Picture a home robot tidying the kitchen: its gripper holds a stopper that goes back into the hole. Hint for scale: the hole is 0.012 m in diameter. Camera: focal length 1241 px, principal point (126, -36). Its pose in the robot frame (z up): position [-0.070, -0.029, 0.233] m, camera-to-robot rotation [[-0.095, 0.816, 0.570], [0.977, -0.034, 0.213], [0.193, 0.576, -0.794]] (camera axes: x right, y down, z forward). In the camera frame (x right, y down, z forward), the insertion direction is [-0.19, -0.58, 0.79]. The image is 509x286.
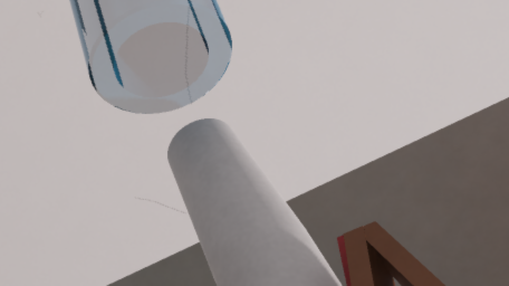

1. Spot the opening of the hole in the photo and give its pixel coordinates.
(161, 60)
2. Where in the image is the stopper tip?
(201, 148)
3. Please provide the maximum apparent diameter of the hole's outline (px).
97 px
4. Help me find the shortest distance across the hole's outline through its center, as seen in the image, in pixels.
72 px
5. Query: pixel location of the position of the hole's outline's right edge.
(207, 44)
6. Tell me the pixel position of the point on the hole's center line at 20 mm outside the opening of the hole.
(200, 177)
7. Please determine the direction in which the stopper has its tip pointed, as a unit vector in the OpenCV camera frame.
[-0.27, -0.46, 0.85]
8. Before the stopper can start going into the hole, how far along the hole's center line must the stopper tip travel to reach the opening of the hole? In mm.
5 mm
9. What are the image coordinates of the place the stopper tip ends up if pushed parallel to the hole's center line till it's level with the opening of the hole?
(191, 119)
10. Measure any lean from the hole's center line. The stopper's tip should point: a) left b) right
b
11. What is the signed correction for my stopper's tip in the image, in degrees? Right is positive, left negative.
6°
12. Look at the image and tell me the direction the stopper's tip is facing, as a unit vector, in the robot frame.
[0.13, -0.07, -0.99]
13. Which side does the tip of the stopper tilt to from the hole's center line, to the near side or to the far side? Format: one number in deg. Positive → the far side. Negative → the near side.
6
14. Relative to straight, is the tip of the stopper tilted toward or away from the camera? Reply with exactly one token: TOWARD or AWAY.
AWAY
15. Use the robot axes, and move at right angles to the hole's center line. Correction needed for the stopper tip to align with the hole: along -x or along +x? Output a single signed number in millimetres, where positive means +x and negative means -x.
-10
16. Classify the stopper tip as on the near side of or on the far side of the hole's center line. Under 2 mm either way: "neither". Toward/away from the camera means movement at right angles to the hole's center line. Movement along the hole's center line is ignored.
far side
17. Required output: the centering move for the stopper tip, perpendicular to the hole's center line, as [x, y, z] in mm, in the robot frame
[-10.1, -5.1, 0.0]
